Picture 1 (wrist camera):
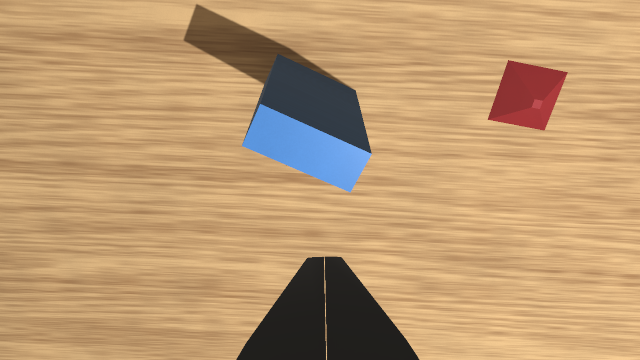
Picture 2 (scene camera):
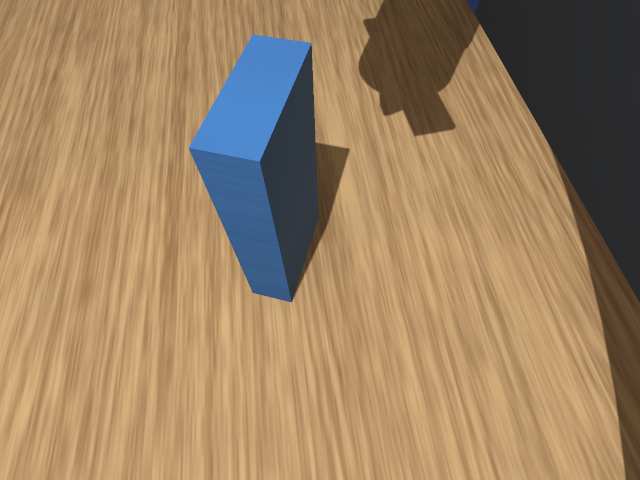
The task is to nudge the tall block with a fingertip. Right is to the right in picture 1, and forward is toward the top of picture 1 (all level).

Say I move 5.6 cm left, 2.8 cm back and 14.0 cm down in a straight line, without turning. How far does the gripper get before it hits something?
All the way
